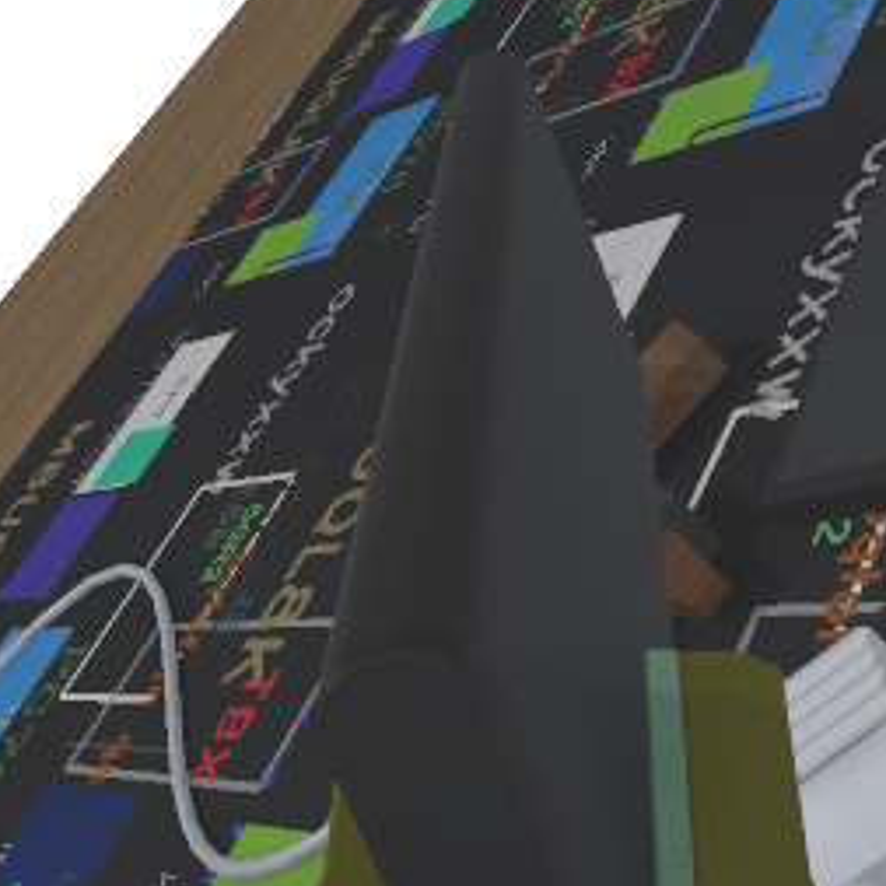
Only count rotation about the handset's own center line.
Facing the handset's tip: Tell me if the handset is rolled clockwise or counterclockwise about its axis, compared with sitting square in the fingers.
Clockwise
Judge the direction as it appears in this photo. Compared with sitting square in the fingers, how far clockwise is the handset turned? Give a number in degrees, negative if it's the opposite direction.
-20
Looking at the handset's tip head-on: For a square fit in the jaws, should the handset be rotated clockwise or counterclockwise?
Counterclockwise
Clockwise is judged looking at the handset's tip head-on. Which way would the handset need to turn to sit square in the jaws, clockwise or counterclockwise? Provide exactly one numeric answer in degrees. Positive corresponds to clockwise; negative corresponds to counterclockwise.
-20
